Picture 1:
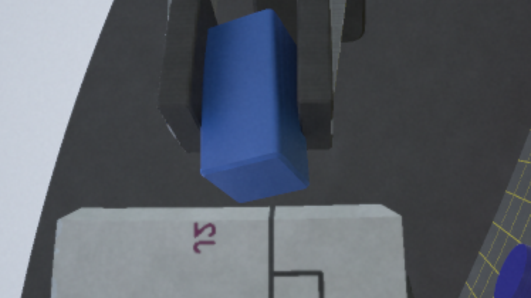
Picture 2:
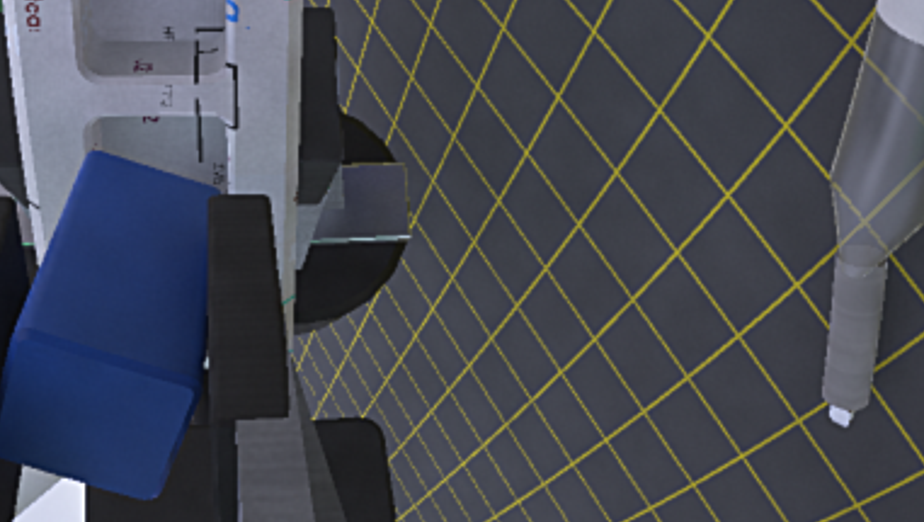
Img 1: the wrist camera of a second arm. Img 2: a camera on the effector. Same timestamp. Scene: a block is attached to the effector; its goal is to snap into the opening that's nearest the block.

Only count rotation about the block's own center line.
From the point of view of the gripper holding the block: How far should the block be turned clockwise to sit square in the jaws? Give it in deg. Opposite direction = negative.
-19

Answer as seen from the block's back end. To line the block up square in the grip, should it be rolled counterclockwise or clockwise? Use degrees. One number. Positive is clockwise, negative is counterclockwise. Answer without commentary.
-19
